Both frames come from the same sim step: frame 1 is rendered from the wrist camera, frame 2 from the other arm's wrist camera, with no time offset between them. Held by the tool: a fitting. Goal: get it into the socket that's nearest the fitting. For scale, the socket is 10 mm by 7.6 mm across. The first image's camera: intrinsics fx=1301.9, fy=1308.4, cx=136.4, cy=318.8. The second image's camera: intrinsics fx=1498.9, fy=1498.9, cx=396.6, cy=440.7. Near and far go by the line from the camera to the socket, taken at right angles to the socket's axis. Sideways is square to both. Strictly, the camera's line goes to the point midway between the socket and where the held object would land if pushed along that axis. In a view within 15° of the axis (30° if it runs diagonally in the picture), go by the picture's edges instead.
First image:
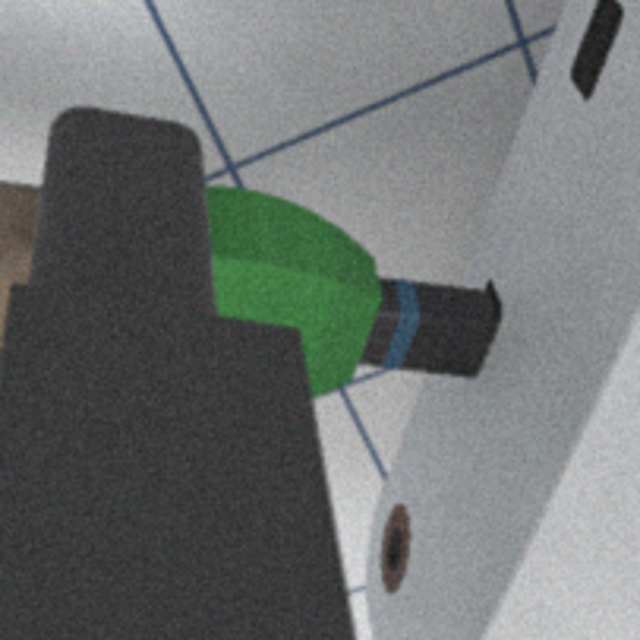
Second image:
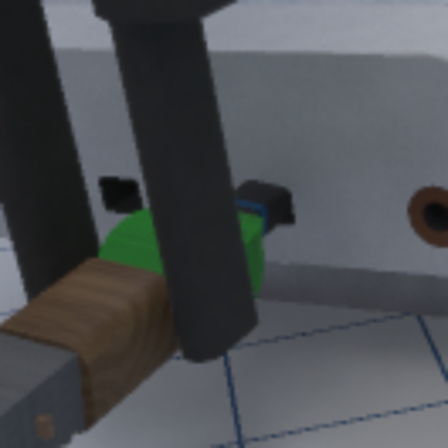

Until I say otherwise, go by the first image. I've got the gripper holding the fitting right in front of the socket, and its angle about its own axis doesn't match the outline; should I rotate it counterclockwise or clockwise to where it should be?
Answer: Rotate it 9.6° counterclockwise.
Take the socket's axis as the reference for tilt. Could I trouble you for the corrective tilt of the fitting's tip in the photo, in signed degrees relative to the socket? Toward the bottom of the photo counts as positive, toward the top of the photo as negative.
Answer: +2.1°
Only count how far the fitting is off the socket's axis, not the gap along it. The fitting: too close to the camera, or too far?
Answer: Too close
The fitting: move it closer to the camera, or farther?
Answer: Farther
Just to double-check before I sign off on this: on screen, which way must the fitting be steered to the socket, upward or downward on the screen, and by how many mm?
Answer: Upward, 0.8 mm
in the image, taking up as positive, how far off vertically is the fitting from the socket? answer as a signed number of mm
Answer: -0.8 mm
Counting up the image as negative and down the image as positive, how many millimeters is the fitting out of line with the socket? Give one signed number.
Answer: +0.8 mm
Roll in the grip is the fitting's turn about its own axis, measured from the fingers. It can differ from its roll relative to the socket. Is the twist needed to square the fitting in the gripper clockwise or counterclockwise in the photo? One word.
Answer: counterclockwise
